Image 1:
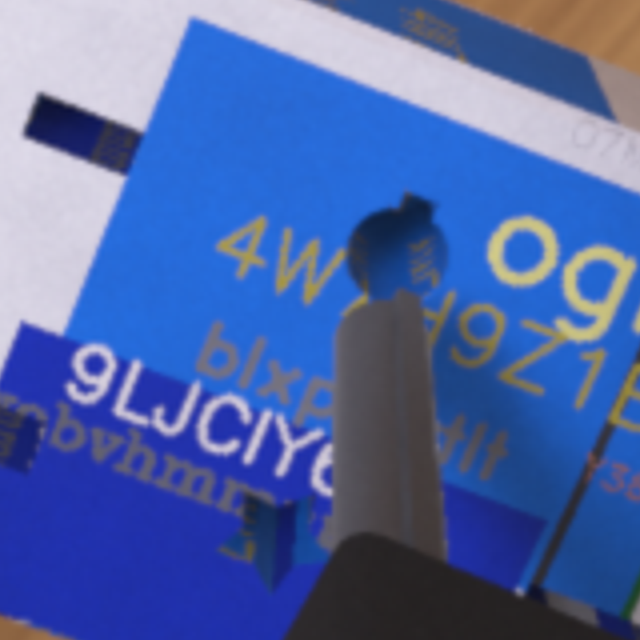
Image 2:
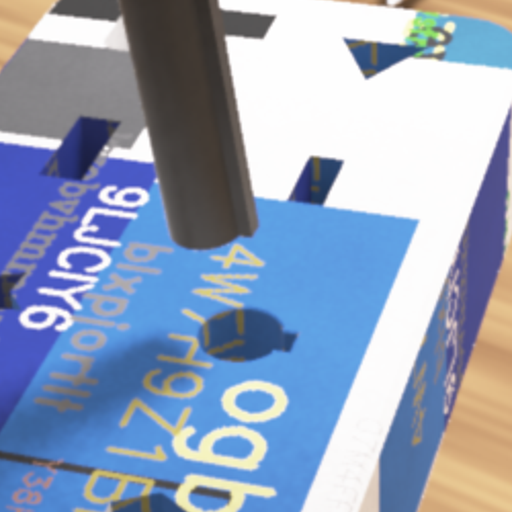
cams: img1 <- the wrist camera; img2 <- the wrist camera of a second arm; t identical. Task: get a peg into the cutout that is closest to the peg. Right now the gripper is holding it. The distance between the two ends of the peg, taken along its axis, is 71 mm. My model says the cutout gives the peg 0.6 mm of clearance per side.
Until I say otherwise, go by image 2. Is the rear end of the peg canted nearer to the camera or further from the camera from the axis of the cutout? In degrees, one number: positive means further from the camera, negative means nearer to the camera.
-1

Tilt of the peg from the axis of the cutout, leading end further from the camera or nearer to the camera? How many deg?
further, 1°

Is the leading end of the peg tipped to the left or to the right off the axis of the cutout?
right

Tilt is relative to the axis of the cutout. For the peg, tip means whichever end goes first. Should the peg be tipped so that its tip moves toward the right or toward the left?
Its tip should move toward the left.

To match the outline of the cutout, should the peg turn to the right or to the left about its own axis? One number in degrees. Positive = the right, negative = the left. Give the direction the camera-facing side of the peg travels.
4

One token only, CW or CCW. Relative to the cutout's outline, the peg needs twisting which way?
CCW

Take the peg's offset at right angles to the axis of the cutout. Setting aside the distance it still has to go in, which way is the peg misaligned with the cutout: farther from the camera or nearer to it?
Farther

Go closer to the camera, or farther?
Closer.
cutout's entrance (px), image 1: [397, 257]
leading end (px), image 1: [381, 342]
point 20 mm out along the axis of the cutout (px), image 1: [402, 345]
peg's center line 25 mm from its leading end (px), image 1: [387, 515]
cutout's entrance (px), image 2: [240, 333]
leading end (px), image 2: [208, 228]
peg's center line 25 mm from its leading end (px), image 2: [166, 20]
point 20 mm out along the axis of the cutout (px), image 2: [231, 180]
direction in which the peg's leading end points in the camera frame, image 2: [0.13, 0.76, 0.63]
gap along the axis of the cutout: 13.2 mm
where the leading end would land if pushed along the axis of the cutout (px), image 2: [214, 326]
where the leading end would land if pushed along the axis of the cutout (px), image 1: [380, 284]

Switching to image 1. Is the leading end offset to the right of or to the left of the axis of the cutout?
left

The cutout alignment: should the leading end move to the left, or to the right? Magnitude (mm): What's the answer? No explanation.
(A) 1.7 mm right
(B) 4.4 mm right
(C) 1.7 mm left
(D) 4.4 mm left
A
